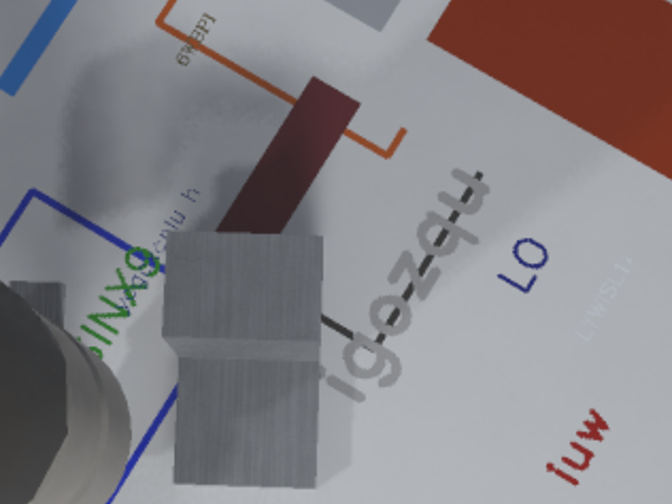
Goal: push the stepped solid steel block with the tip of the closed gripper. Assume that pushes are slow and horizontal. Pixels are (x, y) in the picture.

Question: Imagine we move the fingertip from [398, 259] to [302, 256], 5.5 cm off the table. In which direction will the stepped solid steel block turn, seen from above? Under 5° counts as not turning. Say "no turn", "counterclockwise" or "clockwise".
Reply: counterclockwise
